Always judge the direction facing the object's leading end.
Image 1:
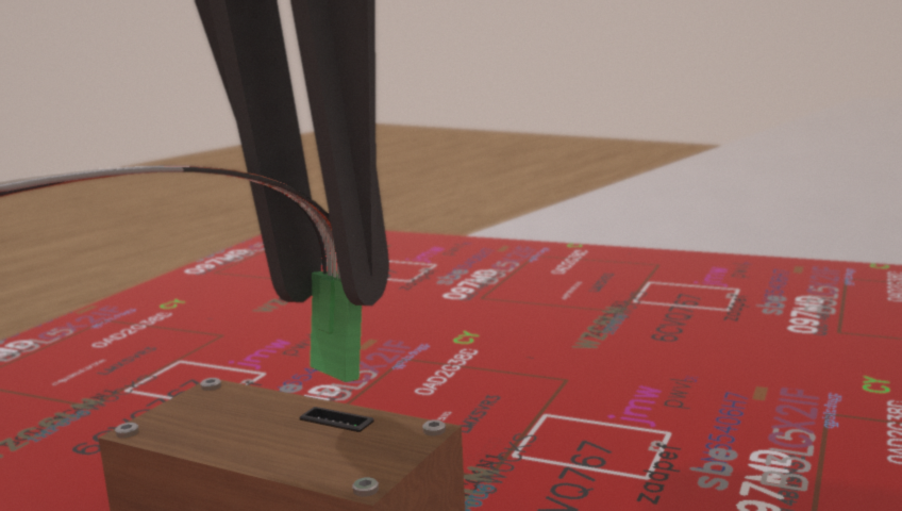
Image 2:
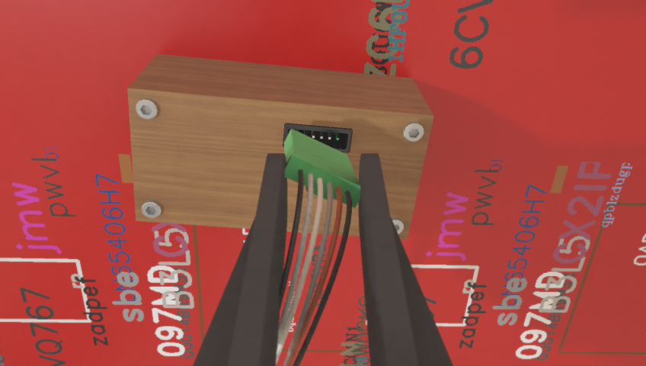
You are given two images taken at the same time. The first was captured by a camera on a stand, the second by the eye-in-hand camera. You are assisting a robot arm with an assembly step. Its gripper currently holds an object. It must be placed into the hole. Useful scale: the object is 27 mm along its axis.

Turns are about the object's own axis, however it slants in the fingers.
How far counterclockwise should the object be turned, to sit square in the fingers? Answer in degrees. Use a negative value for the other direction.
-27
